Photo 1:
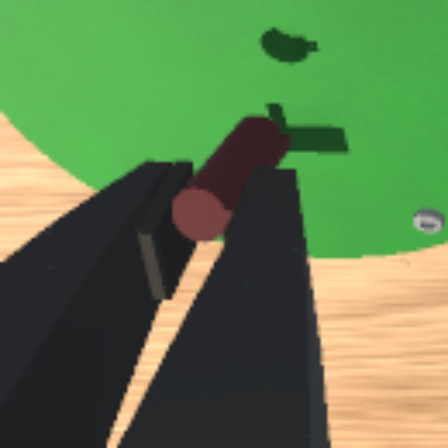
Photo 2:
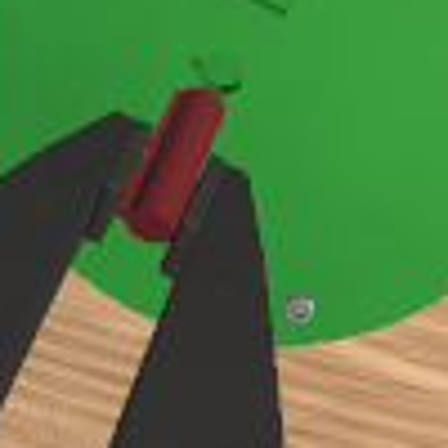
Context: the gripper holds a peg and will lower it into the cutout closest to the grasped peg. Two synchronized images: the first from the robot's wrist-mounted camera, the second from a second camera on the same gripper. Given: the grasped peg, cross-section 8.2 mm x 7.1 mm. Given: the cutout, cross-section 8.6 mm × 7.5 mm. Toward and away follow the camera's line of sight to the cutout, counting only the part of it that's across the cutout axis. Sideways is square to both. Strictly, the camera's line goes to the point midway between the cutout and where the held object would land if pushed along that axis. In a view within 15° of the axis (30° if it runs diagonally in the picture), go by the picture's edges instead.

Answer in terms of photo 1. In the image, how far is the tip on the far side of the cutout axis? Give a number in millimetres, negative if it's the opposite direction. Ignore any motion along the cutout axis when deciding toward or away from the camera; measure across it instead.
0.0

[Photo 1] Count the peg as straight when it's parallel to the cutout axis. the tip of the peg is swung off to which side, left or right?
right

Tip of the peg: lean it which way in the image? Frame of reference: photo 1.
Left

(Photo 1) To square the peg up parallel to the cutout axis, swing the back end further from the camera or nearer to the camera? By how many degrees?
Further, 26°

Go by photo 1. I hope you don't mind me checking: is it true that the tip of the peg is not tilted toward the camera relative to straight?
Yes
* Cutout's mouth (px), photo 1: [285, 45]
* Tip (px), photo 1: [258, 138]
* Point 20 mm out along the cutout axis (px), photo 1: [254, 152]
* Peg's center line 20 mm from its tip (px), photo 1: [210, 200]
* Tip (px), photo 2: [203, 105]
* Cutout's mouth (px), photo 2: [219, 73]
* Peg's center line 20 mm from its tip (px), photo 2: [159, 203]
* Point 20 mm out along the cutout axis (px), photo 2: [201, 109]
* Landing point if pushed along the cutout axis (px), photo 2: [219, 73]
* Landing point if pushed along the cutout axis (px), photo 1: [285, 45]
